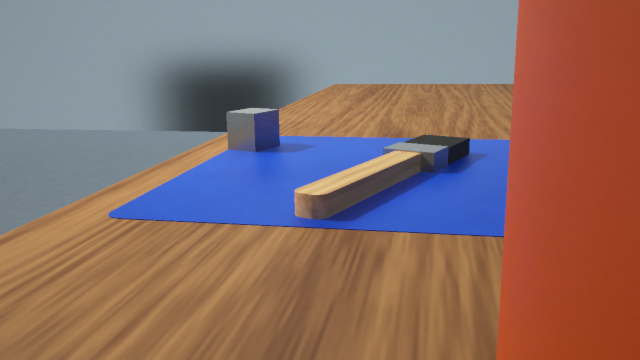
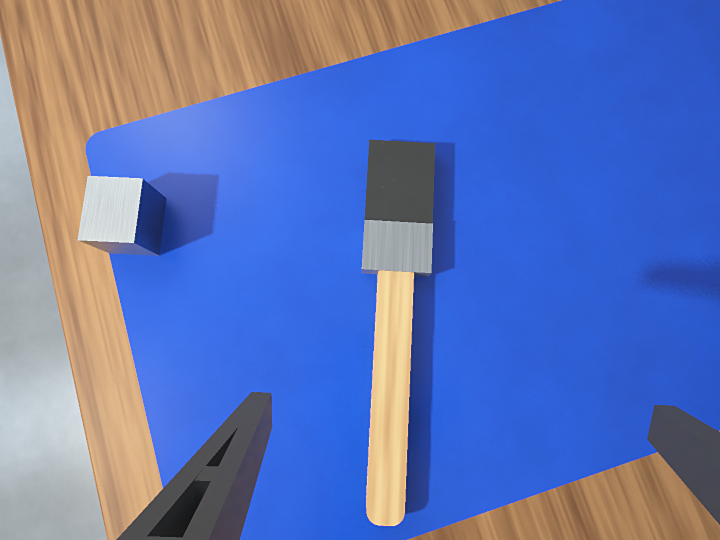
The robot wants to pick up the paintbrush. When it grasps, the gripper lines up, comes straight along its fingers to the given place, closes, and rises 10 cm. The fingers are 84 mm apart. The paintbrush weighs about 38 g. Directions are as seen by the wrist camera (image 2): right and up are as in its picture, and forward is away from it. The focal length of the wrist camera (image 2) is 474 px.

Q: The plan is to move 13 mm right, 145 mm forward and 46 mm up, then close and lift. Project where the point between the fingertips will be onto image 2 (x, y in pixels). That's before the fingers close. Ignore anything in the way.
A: (427, 244)

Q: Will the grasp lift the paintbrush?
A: Yes.
